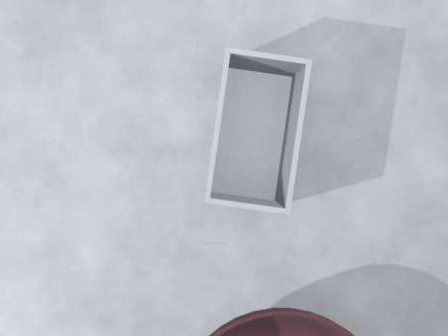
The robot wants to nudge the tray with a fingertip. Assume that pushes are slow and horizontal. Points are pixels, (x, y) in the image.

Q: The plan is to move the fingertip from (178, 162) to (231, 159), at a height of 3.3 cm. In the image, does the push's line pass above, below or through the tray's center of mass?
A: Below it

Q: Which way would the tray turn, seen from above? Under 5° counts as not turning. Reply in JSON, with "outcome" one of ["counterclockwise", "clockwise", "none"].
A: {"outcome": "counterclockwise"}
